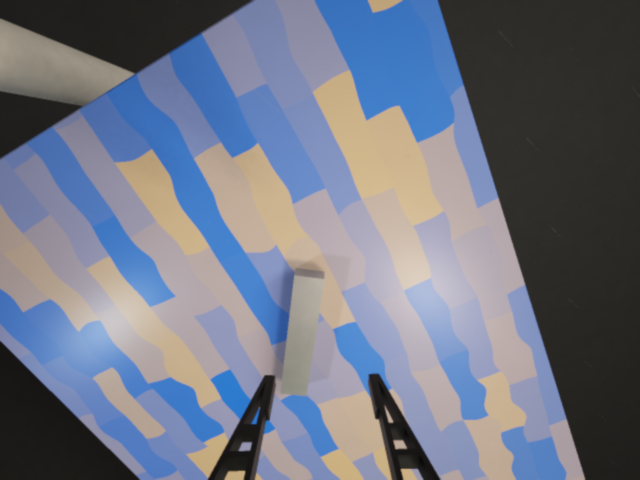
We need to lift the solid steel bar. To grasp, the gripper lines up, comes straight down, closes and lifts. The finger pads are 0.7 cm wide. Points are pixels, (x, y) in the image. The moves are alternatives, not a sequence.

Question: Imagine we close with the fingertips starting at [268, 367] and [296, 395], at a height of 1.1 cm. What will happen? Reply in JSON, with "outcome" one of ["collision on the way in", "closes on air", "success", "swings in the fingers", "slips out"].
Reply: {"outcome": "slips out"}

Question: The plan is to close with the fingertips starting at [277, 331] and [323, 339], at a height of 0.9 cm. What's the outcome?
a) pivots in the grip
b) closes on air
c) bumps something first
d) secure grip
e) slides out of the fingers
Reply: d

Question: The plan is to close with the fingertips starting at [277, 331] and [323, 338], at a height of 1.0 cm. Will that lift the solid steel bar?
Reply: Yes

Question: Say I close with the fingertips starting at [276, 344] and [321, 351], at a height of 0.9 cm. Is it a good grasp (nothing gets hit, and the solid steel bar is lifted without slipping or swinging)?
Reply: Yes.

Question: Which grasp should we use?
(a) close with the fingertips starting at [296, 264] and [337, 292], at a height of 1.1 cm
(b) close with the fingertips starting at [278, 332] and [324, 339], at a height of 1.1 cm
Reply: (b)

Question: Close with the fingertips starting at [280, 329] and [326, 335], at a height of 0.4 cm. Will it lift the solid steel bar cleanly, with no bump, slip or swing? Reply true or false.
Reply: true
